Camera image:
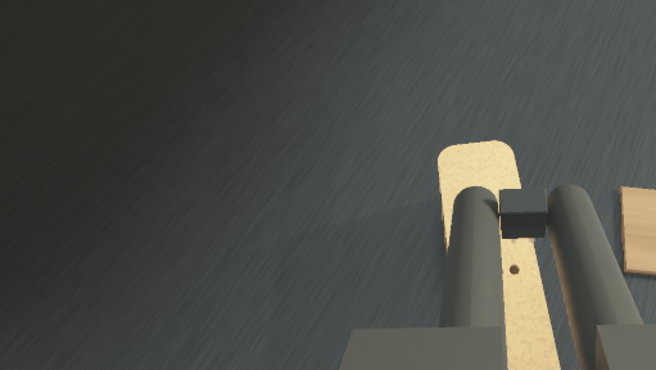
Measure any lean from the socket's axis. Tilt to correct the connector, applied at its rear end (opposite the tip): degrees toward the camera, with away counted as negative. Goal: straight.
-9°
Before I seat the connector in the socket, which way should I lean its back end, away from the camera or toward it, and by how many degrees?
Away from the camera, by 9 degrees.
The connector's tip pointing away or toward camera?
away
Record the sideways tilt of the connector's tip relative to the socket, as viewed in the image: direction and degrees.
Right, 3°
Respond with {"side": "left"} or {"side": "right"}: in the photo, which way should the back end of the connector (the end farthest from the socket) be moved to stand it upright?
{"side": "right"}
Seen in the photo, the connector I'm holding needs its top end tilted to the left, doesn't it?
No
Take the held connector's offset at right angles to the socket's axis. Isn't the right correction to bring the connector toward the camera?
Yes
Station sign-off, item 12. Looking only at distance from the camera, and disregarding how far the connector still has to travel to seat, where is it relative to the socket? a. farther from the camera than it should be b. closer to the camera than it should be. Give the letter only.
a
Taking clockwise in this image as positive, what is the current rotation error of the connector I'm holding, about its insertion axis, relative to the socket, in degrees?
+8°
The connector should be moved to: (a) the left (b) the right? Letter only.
a
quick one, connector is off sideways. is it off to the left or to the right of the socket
to the right
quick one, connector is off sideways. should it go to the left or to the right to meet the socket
to the left
